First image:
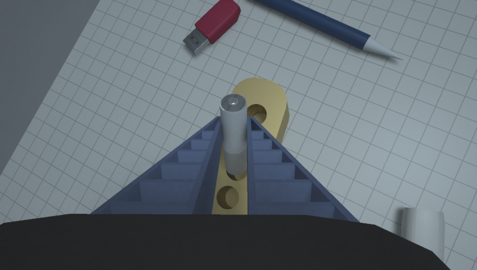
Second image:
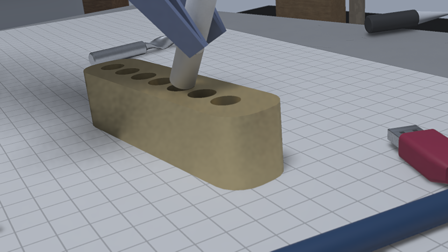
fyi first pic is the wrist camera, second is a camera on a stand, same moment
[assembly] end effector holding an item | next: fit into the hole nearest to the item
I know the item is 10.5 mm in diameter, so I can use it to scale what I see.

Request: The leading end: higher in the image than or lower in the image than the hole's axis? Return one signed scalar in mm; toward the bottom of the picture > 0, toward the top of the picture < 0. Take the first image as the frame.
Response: -1.1
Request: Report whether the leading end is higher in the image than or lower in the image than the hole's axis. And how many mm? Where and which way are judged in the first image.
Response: 1.1 mm higher
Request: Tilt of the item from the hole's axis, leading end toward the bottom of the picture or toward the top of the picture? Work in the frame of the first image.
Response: Down
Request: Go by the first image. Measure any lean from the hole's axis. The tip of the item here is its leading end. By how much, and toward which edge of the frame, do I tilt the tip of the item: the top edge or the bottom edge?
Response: 27° toward the top edge
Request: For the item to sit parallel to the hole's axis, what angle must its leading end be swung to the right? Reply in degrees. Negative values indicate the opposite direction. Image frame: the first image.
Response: +9
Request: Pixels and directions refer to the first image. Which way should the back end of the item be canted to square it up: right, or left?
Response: It should be canted left.
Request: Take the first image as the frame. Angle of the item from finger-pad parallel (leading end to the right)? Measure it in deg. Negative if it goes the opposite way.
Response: 0
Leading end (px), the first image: x=236, y=166
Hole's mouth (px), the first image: x=237, y=169
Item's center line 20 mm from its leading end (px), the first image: x=234, y=141
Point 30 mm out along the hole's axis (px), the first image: x=222, y=162
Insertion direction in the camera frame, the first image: [0.20, 0.19, 0.96]
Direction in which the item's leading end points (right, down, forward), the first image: [0.02, 0.63, 0.78]
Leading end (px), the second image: x=182, y=81
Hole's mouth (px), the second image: x=180, y=87
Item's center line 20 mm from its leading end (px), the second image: x=192, y=40
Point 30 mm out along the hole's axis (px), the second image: x=171, y=12
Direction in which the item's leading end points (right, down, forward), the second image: [-0.23, 0.71, 0.67]
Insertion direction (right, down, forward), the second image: [0.09, 0.93, 0.35]
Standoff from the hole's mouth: 2.5 mm
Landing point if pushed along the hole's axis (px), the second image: x=183, y=87
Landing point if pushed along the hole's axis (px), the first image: x=237, y=166
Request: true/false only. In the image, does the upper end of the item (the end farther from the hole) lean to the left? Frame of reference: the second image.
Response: false
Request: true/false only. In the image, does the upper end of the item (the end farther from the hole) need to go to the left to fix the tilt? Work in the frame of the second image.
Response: true
